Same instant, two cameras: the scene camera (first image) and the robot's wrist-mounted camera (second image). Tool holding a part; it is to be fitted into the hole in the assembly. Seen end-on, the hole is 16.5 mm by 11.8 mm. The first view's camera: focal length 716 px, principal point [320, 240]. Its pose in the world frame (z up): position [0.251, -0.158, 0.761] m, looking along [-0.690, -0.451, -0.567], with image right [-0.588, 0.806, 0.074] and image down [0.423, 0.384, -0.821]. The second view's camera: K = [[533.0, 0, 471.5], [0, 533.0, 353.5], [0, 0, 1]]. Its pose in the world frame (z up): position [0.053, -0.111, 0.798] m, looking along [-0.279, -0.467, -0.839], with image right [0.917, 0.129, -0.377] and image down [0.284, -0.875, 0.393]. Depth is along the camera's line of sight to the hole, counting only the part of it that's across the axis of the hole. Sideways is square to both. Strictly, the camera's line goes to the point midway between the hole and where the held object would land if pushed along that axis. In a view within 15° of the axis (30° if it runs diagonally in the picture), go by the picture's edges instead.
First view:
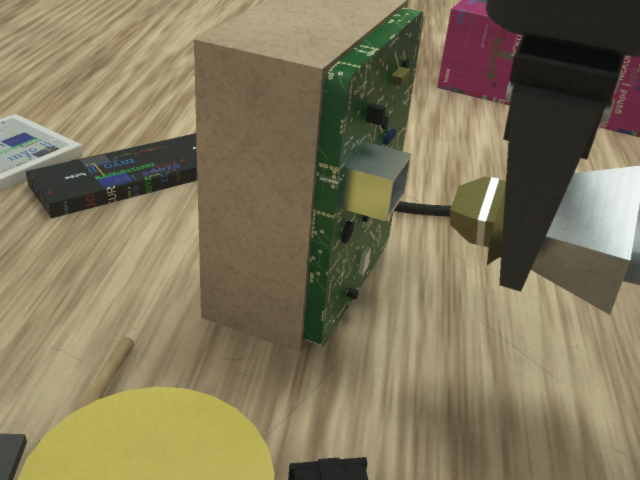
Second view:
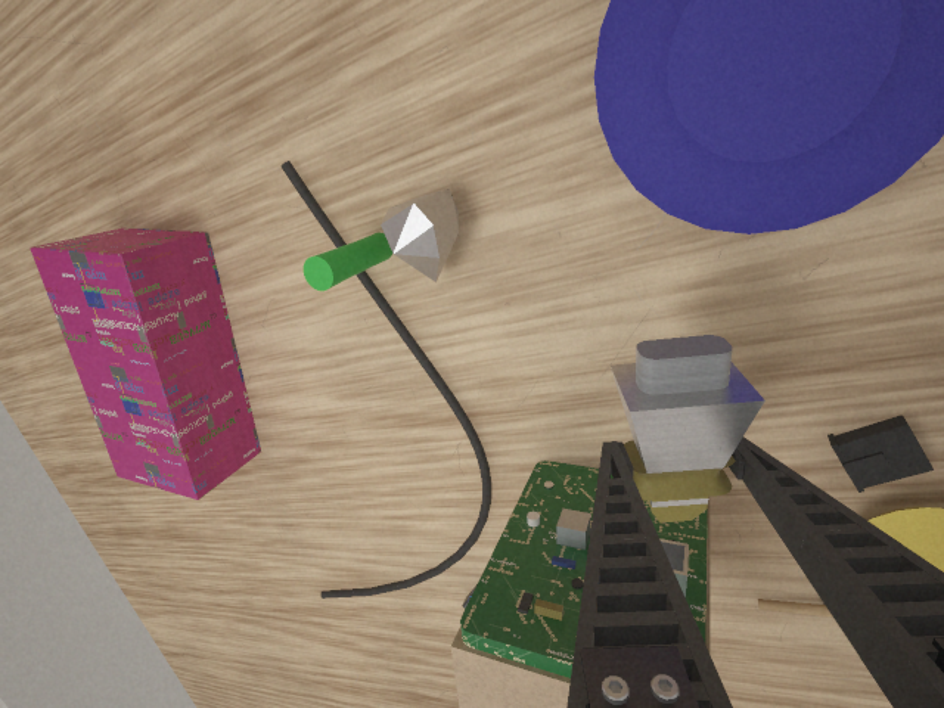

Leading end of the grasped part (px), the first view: [454, 205]
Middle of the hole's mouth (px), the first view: [399, 187]
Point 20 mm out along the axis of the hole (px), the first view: [462, 204]
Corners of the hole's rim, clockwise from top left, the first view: [409, 158], [404, 191], [388, 215], [393, 182]
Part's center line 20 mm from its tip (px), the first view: [523, 219]
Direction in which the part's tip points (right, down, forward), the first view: [-0.93, -0.22, 0.31]
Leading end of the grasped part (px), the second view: [672, 513]
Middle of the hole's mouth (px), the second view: [657, 553]
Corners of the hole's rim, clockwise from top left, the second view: [634, 536], [684, 546], [683, 571], [629, 560]
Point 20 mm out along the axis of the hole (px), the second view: [660, 504]
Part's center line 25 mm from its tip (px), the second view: [676, 449]
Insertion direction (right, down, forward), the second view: [0.08, 0.92, 0.39]
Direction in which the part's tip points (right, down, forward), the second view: [0.12, 0.89, 0.44]
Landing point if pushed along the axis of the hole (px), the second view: [669, 557]
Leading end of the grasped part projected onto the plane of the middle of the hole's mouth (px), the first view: [395, 189]
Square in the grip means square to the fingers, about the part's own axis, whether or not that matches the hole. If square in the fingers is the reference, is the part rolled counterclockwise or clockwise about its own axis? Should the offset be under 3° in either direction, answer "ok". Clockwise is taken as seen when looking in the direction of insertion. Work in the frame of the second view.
ok
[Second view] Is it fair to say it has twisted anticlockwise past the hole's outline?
Yes
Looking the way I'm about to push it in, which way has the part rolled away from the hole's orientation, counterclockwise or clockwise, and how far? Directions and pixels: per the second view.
Counterclockwise, 20°.
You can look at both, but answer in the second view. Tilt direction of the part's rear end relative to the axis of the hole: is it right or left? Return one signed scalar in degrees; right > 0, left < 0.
-1
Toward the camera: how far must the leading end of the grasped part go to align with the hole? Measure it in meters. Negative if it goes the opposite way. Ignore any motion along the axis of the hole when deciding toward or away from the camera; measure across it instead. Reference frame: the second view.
-0.0011
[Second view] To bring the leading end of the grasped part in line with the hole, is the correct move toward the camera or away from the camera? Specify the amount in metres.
Away, 0.0011 m
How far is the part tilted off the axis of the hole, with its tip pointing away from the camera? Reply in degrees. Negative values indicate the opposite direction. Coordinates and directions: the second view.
4
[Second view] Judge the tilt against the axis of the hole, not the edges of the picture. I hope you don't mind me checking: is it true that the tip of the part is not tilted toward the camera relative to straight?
Yes
